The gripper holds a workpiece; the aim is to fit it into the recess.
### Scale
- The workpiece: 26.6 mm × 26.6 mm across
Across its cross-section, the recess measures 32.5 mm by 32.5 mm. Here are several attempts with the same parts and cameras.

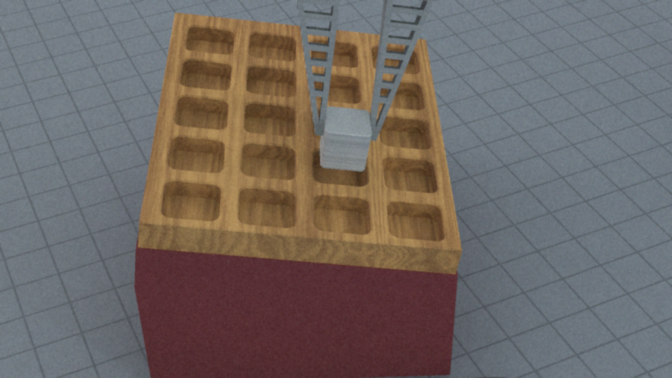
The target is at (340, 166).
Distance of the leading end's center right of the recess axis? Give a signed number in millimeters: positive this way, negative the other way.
0.0
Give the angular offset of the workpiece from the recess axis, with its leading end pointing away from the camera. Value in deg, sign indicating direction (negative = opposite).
0
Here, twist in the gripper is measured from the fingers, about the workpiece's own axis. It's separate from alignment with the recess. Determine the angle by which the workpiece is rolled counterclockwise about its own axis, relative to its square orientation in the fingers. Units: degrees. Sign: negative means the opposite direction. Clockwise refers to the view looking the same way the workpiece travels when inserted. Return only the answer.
0
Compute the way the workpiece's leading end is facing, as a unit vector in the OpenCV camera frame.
[-0.14, 0.77, 0.62]
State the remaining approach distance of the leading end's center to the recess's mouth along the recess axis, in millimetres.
8.0 mm

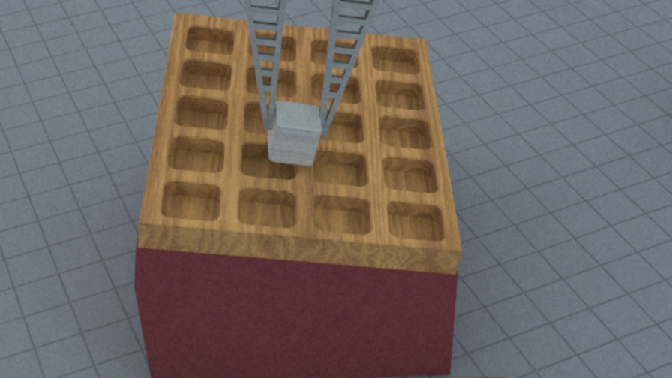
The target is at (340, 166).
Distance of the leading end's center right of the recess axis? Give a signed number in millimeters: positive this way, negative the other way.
-31.4
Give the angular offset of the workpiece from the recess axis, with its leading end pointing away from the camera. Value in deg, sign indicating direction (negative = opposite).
-2
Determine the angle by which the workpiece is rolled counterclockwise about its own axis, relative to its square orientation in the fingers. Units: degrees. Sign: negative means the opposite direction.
+4
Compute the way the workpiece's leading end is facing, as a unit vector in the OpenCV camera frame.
[-0.22, 0.77, 0.59]
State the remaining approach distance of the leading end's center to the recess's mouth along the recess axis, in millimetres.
5.7 mm

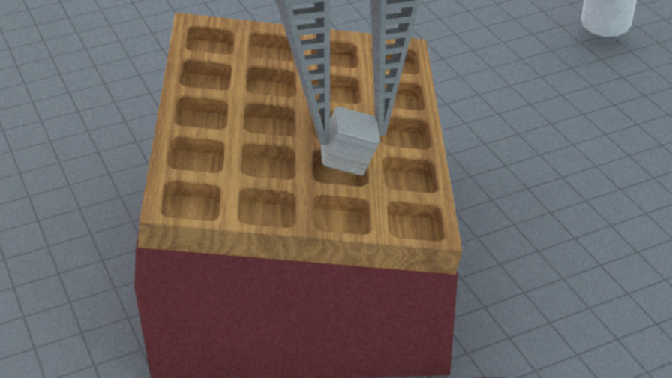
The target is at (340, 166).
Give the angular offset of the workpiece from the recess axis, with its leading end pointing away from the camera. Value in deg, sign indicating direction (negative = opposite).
-2
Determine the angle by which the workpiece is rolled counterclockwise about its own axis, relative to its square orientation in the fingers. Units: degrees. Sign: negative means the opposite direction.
-20
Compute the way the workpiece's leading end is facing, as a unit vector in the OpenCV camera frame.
[-0.35, 0.74, 0.58]
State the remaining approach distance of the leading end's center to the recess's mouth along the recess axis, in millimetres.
7.5 mm

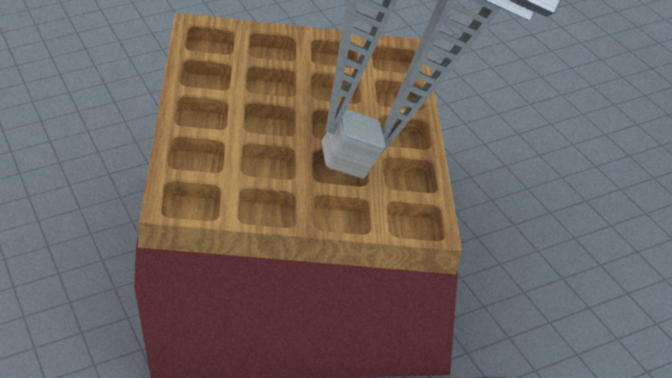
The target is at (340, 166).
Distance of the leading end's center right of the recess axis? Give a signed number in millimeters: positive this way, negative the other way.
+0.9
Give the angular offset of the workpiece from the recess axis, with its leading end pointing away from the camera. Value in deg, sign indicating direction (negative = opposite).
-3
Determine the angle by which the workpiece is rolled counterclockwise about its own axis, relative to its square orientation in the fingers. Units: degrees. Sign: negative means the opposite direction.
+6
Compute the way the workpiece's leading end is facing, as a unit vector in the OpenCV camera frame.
[-0.46, 0.70, 0.55]
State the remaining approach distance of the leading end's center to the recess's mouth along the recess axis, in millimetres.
6.1 mm

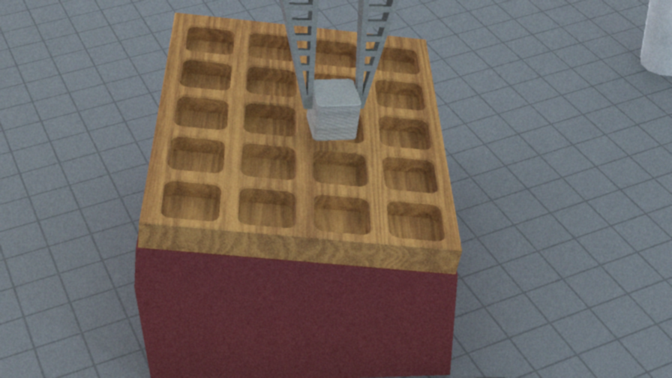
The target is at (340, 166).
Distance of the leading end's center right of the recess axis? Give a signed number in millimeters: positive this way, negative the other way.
-9.6
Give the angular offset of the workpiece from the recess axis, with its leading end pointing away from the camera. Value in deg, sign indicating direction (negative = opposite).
+2
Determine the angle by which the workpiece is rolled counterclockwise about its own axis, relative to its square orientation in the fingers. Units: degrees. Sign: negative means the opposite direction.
0
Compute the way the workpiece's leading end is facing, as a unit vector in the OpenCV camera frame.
[-0.11, 0.75, 0.65]
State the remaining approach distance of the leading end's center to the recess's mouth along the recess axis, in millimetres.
13.8 mm

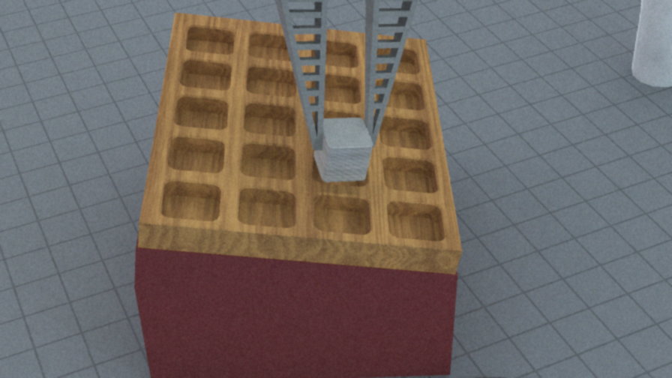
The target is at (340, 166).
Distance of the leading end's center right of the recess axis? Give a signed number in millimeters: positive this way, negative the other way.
-0.4
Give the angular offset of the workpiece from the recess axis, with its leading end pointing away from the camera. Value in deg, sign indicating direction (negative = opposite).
+2
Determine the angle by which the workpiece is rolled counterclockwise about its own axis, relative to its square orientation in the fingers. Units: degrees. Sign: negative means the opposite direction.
-1
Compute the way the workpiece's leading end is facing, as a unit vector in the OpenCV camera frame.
[-0.15, 0.74, 0.65]
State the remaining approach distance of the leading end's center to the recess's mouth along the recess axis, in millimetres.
9.6 mm

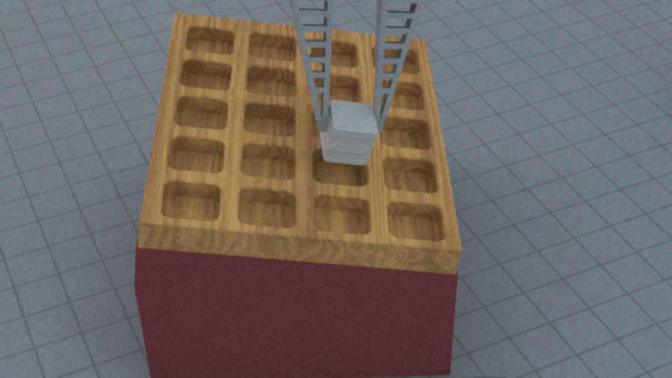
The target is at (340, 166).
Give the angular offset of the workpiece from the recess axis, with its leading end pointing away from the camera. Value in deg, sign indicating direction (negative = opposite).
+4
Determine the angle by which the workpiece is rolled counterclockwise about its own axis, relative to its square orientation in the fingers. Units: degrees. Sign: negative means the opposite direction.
0
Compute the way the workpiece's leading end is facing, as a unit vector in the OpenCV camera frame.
[-0.24, 0.71, 0.67]
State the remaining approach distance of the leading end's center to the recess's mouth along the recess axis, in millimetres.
11.1 mm
